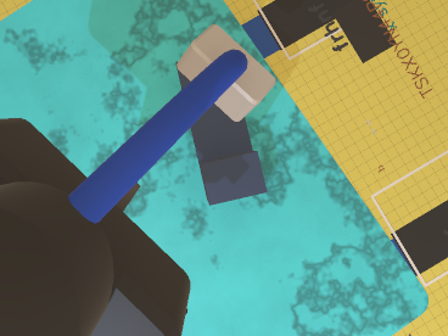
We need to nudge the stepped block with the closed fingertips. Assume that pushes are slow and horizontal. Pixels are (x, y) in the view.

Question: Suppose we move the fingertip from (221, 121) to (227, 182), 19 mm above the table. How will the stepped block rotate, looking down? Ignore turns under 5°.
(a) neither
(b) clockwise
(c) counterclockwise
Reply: a
